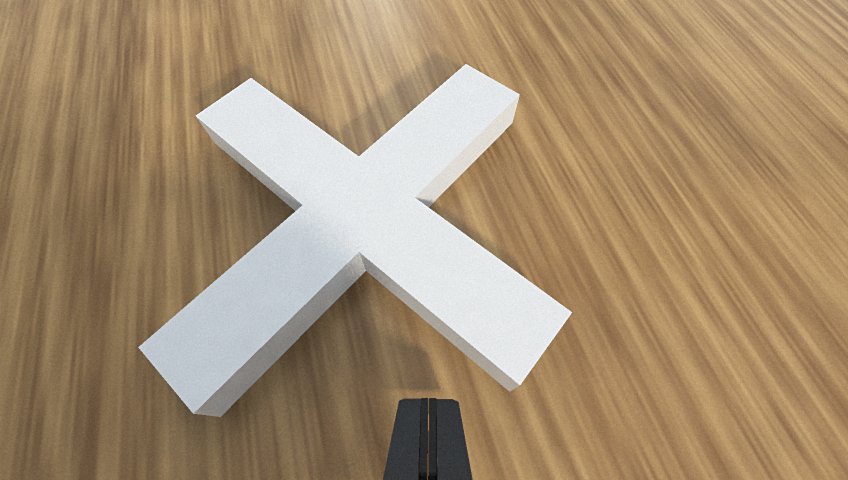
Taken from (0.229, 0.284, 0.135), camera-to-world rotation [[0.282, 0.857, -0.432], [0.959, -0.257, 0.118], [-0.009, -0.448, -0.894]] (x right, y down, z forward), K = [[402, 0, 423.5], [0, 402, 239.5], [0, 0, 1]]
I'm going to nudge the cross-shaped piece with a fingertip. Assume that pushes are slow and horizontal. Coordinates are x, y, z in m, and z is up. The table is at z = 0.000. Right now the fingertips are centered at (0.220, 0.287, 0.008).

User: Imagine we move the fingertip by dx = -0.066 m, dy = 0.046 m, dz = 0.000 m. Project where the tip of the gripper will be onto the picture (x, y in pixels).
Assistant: (494, 187)

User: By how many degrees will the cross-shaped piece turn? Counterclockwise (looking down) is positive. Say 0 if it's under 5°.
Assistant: 37

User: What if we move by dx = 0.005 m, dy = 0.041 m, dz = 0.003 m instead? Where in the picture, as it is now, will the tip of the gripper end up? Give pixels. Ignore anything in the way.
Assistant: (566, 380)

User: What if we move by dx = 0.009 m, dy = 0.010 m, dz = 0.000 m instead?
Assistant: (471, 429)
